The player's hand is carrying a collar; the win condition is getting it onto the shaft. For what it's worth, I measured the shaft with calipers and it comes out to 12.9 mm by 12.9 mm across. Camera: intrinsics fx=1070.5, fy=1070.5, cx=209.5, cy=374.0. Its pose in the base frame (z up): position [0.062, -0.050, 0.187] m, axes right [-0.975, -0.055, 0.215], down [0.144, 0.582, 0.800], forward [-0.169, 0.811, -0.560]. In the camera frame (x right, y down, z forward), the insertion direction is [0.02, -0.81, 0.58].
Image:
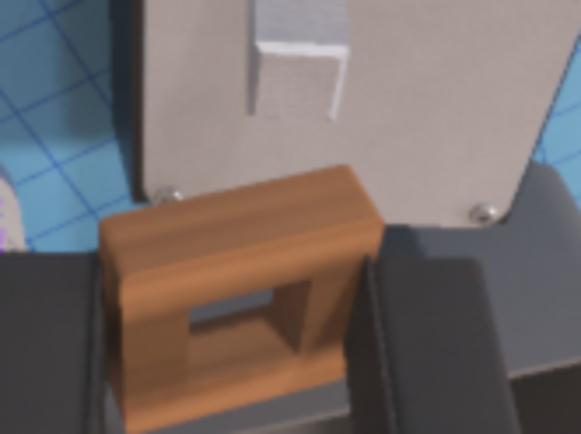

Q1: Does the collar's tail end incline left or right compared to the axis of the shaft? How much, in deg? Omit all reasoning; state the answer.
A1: Right, 21 deg

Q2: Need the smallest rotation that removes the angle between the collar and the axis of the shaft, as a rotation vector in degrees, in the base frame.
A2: [-1, 21, 0]

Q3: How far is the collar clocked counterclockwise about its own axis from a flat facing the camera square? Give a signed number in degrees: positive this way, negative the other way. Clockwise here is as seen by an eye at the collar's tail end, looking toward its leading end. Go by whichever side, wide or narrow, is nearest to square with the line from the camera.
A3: -19

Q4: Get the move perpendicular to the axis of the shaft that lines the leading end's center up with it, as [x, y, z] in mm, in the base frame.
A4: [-9.8, -0.6, 2.4]

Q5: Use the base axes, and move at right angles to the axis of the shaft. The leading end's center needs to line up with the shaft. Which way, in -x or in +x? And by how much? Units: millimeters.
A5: -x, 10 mm

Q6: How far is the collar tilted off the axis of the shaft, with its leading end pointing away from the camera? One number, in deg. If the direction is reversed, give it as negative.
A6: -1

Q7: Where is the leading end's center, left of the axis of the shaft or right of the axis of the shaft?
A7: Left

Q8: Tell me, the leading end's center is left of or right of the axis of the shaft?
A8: Left

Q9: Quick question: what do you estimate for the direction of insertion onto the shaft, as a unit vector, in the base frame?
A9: [-0.24, 0.00, -0.97]

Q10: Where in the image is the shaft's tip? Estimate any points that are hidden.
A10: x=297, y=86

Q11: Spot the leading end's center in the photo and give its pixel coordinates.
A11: x=221, y=277

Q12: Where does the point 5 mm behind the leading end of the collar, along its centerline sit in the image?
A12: x=235, y=308

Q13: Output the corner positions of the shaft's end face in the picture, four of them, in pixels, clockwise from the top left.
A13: x=261, y=52, x=341, y=57, x=329, y=119, x=254, y=114

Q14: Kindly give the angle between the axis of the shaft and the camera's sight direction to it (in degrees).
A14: 39 deg

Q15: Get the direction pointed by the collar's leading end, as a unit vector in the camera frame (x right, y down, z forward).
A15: [-0.34, -0.77, 0.55]

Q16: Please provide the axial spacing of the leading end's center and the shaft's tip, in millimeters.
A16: 35 mm

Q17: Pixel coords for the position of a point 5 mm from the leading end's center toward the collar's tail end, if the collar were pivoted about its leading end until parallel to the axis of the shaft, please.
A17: x=220, y=310

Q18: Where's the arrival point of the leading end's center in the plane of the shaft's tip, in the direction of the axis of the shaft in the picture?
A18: x=224, y=85

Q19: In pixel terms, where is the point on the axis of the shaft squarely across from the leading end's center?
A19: x=304, y=279
